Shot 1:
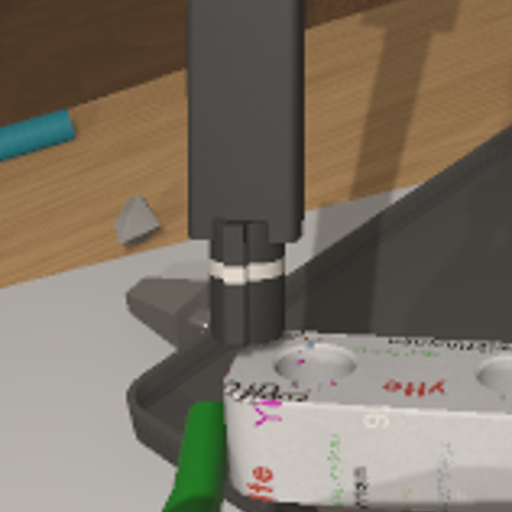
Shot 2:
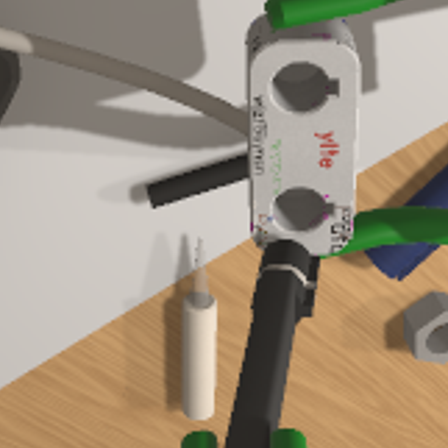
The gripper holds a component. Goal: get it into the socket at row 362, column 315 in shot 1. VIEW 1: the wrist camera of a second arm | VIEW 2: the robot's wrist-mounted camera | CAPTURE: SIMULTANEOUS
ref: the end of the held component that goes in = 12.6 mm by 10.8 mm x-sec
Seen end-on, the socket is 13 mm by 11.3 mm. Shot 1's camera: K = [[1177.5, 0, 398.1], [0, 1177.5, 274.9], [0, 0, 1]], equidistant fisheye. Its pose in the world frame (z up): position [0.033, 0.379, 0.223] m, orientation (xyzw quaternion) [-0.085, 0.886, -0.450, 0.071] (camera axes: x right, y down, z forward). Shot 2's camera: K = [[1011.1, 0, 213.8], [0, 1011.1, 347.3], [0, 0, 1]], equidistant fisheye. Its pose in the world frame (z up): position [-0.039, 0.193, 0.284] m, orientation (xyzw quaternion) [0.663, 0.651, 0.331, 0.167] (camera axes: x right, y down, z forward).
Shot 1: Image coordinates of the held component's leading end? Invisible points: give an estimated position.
[247, 334]
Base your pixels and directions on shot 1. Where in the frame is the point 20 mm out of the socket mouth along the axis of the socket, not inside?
[310, 231]
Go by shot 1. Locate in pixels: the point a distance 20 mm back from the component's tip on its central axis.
[246, 198]
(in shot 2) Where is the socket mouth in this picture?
[298, 211]
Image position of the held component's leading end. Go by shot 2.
[286, 258]
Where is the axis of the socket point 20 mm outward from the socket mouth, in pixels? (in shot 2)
[305, 267]
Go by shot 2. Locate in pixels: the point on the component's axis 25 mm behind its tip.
[272, 332]
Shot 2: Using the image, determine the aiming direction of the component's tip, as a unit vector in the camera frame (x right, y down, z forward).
[0.17, -0.65, 0.74]
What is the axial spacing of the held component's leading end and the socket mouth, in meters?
0.0026
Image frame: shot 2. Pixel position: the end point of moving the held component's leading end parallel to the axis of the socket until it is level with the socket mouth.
[286, 251]
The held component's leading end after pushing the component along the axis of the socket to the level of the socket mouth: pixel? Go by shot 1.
[248, 350]
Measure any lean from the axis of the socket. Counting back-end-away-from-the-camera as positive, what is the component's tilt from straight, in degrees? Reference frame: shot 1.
9 degrees
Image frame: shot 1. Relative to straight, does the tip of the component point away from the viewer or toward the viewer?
toward
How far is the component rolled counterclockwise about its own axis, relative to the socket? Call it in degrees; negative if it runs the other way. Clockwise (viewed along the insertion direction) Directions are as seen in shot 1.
0
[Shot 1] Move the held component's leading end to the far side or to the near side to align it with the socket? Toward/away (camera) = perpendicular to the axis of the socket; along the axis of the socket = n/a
near side
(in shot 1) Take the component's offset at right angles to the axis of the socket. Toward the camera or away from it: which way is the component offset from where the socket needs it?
Away
